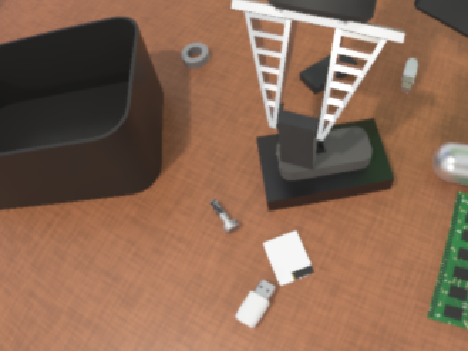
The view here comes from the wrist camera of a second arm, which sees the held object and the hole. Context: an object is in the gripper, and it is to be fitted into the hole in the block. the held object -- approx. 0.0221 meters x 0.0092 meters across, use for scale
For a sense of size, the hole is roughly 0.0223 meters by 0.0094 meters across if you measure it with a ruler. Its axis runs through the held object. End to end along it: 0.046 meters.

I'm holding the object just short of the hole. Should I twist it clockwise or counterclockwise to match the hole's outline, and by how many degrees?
Counterclockwise, 27.8 degrees.
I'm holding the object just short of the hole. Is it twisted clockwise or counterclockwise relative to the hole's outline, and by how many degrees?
Clockwise, 27.8 degrees.
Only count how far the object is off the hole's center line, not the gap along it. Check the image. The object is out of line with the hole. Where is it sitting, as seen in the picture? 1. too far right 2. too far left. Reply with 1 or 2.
2
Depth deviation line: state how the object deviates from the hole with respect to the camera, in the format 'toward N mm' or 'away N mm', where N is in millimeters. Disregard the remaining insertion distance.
toward 9.8 mm
